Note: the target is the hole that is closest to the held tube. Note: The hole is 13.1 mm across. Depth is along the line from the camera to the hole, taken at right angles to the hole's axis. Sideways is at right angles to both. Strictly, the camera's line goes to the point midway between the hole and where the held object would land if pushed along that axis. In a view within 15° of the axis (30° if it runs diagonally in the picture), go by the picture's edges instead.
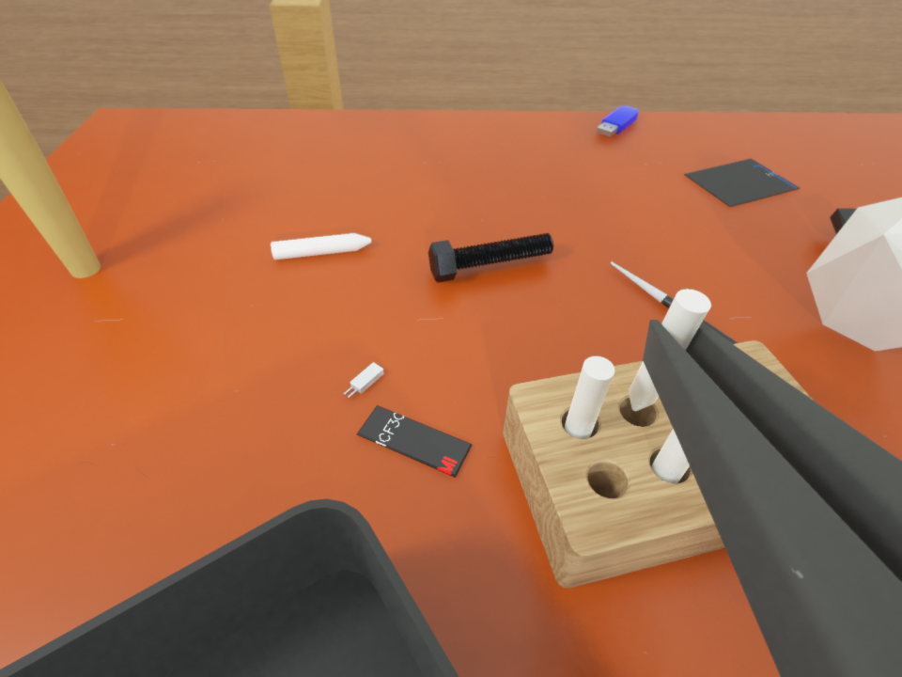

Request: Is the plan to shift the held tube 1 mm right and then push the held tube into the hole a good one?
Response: Not yet. Tilt the held tube's tail end 2° left, pivoting on its tip. Then make that move, and guide it straight in.
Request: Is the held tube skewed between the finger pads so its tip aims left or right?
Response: Left
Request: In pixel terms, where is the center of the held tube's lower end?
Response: (635, 408)
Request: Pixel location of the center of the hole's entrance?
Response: (638, 410)
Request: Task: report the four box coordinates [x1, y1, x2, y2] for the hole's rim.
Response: [620, 395, 657, 425]
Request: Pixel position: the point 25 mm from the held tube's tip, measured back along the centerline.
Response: (658, 364)
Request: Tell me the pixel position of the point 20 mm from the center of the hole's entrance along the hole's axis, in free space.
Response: (655, 375)
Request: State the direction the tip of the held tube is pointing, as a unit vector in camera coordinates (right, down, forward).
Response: [-0.05, 0.67, 0.74]
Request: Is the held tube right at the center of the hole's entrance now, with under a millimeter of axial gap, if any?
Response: Yes
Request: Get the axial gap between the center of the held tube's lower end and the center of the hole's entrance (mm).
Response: 0
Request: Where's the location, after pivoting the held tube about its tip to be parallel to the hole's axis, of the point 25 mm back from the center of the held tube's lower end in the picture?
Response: (655, 363)
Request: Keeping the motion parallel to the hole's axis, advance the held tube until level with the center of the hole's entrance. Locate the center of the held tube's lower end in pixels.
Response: (634, 408)
